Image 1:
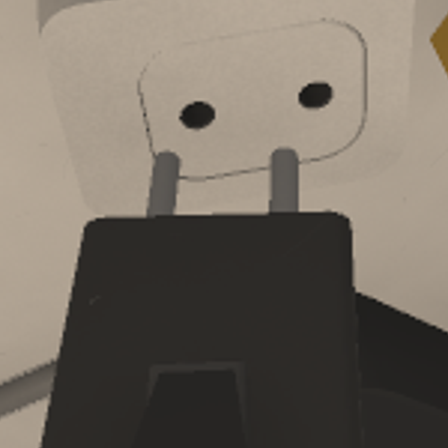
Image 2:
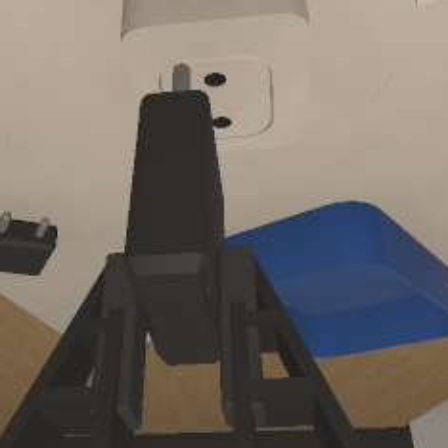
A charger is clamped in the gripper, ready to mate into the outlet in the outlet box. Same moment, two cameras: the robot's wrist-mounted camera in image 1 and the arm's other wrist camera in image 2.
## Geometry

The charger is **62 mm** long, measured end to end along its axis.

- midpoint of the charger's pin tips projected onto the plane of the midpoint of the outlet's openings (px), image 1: x=223, y=147
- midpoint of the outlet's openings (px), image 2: x=218, y=102
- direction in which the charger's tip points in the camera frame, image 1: [0.04, -0.75, 0.66]
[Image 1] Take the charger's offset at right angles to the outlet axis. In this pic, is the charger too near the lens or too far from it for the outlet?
Too far
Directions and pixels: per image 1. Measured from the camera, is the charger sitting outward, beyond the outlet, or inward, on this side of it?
Outward
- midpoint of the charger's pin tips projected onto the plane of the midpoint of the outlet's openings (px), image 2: x=187, y=90
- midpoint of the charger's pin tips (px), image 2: x=187, y=98
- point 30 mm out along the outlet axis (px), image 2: x=223, y=204
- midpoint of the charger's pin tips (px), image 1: x=225, y=156
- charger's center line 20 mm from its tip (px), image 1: x=218, y=250
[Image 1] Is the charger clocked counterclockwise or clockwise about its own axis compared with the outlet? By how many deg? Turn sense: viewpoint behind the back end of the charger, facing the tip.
0°
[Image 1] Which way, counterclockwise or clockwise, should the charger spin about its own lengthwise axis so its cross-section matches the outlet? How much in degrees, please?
0°
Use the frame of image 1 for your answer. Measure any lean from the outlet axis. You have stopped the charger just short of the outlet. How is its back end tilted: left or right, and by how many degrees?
Left, 11°
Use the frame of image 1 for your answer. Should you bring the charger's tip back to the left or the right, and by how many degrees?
The left, 11°
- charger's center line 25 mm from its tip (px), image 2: x=184, y=172
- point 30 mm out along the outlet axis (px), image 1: x=294, y=245
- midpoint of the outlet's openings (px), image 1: x=256, y=105
